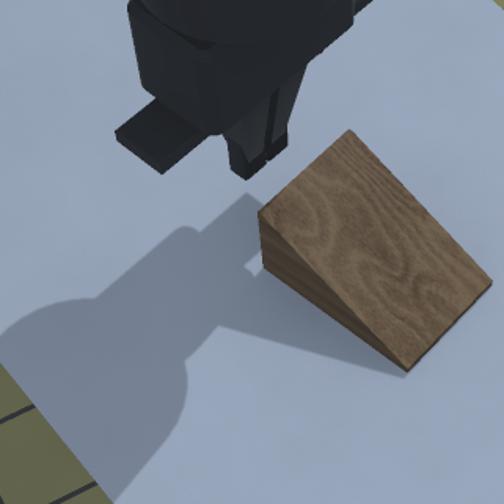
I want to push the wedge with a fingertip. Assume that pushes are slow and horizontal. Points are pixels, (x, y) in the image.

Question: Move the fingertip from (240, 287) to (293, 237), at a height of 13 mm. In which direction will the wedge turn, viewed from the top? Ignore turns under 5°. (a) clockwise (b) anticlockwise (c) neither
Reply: a
